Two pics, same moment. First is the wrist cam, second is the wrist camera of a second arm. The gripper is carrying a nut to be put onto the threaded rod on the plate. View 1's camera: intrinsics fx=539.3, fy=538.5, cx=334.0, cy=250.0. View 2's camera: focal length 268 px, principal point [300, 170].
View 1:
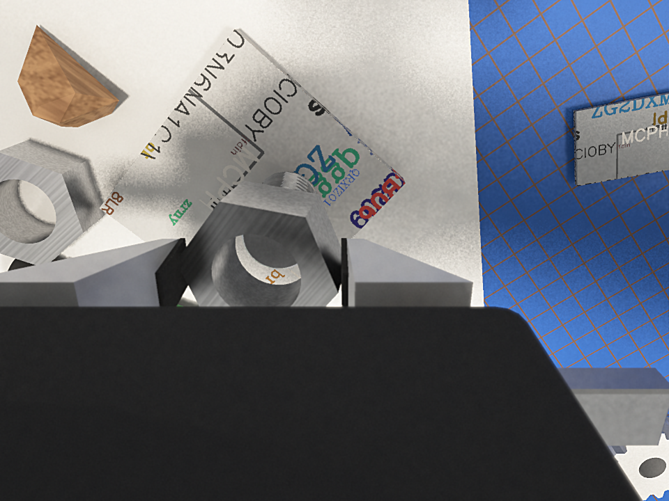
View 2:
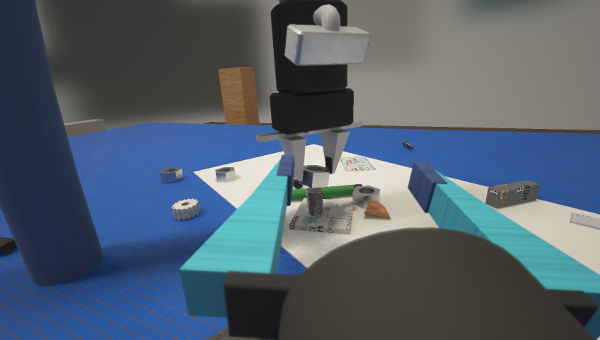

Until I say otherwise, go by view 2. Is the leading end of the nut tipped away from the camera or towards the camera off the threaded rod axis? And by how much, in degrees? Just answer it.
towards, 4°
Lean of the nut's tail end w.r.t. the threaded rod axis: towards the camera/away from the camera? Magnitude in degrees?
away, 4°
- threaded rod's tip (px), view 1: [277, 237]
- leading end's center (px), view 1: [274, 248]
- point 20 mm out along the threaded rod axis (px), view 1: [269, 268]
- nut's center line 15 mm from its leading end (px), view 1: [258, 273]
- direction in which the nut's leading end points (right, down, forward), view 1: [0.14, -0.38, 0.91]
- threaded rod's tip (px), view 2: [314, 189]
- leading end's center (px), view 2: [314, 183]
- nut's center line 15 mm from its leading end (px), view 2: [315, 170]
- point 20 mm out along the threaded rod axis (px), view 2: [313, 173]
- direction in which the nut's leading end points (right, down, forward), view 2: [-0.07, 0.96, 0.26]
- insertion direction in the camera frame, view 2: [0.05, 0.95, 0.32]
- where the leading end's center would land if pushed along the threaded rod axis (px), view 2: [314, 189]
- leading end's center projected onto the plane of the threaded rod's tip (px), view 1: [277, 236]
